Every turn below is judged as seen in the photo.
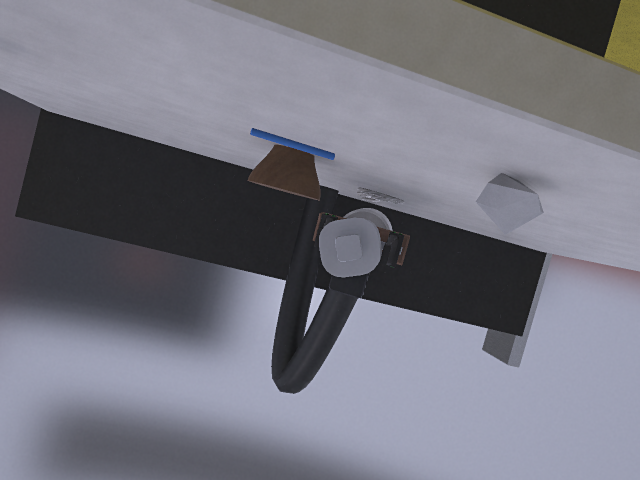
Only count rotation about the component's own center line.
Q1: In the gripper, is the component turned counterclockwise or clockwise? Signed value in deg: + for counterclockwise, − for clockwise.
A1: 24
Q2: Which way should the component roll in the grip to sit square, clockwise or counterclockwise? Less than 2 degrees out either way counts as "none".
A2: clockwise
